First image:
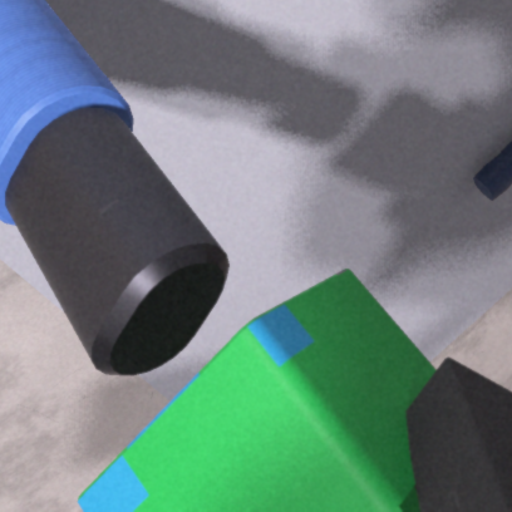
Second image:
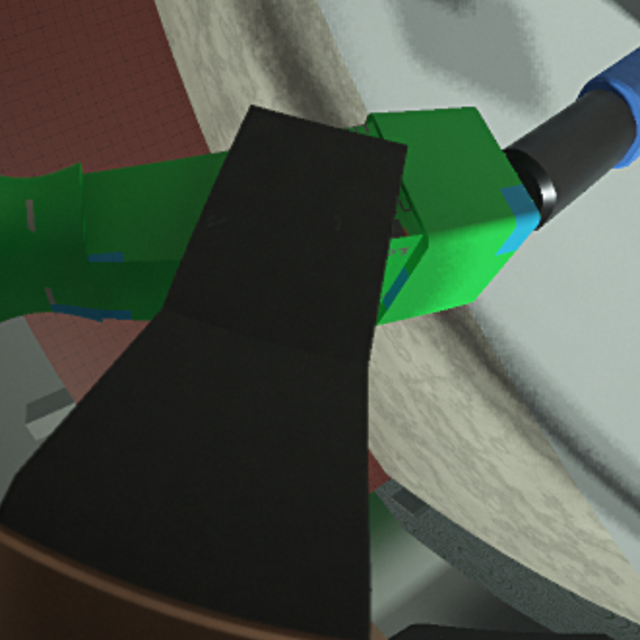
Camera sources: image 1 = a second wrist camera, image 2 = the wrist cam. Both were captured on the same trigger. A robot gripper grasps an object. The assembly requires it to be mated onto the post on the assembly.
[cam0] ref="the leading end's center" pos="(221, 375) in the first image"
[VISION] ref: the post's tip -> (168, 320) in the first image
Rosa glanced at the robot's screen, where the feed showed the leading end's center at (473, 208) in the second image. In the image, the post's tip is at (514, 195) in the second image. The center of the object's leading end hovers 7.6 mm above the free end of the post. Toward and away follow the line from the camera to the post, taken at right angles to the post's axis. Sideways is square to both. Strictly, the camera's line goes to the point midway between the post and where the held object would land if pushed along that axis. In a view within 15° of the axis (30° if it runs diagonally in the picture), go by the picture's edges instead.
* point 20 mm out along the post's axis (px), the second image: (423, 258)
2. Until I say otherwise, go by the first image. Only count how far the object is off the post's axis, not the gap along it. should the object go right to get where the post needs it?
no
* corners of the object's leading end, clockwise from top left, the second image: (474, 101), (544, 217), (471, 305), (419, 200)
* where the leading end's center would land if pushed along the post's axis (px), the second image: (505, 186)
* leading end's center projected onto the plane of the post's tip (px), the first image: (183, 320)
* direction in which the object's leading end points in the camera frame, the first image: [-0.64, -0.69, 0.32]
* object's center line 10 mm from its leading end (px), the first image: (286, 461)
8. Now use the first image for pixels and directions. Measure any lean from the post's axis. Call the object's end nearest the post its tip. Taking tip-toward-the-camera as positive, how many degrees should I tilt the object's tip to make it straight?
-20 degrees
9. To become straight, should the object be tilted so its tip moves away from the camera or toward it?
It should be tilted so its tip moves away from the camera.
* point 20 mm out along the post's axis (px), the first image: (278, 485)
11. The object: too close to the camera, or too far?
Too far
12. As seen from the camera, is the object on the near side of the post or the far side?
far
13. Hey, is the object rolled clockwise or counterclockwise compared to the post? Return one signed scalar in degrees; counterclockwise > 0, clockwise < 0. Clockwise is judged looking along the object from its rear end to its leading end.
0
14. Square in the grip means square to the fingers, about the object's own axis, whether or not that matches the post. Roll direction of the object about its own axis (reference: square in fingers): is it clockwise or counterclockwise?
counterclockwise
